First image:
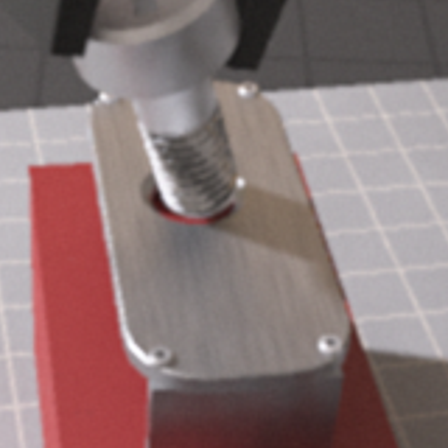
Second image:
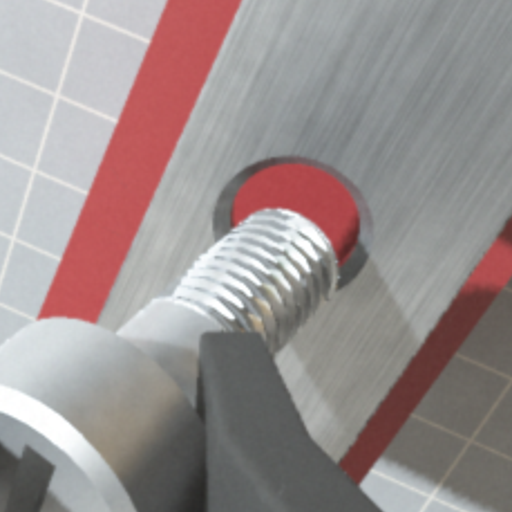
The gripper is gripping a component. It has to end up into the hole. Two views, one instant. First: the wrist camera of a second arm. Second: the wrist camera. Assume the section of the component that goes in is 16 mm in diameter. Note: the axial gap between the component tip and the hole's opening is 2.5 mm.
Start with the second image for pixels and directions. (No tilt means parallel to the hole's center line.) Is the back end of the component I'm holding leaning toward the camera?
No.

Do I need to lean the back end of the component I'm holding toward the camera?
Yes.

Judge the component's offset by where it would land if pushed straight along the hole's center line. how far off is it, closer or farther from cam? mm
farther, 2.8 mm

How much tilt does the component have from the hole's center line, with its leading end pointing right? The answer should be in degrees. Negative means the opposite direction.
17.2

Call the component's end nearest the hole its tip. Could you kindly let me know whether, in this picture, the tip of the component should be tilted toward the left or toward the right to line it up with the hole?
The tip should be tilted toward the left.
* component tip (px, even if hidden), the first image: [202, 188]
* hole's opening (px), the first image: [193, 191]
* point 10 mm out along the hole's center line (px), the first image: [195, 151]
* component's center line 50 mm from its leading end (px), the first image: [146, 6]
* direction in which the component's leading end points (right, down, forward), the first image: [0.20, 0.58, 0.79]
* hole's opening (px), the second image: [291, 230]
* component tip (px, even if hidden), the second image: [287, 258]
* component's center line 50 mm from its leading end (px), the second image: [65, 470]
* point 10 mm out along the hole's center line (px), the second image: [277, 266]
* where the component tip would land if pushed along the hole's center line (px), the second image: [291, 250]
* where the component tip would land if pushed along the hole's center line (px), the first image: [201, 198]

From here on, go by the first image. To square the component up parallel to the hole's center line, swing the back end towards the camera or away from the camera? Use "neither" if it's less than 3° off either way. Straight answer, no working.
away

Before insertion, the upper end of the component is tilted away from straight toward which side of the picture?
Left

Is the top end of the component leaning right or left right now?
Left
